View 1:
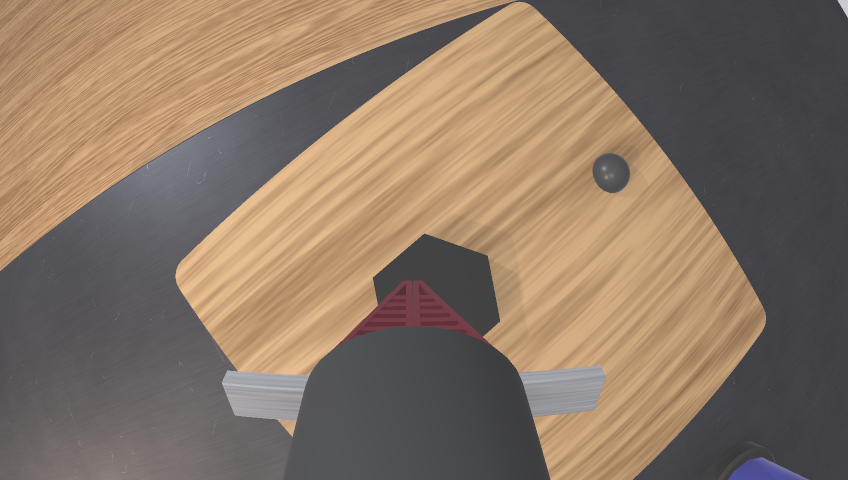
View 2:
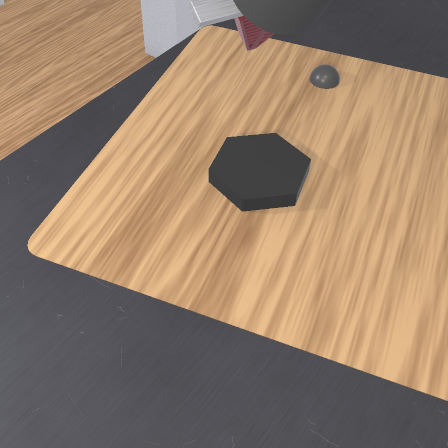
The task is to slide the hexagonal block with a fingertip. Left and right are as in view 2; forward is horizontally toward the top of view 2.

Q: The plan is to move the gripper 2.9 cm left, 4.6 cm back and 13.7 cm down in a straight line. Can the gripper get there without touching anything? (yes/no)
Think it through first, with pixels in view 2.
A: Path of the gripper's tip: (247, 40) to (202, 226)
Height above the table: 12.7 cm to -1.1 cm
After 13.3 cm, a finger hits the table at (207, 219).
Answer: no
